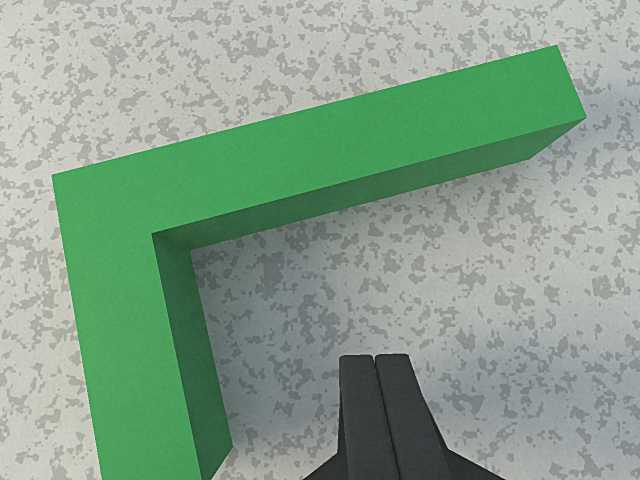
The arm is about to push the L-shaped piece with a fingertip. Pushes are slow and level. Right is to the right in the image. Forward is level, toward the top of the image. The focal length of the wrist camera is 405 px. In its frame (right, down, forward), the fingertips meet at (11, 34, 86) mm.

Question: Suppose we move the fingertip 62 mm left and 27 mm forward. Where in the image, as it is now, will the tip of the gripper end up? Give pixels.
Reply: (93, 270)

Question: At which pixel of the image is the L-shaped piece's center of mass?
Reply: (273, 222)

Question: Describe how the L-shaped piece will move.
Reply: It slides, and turns clockwise by about 35° (seen from above).
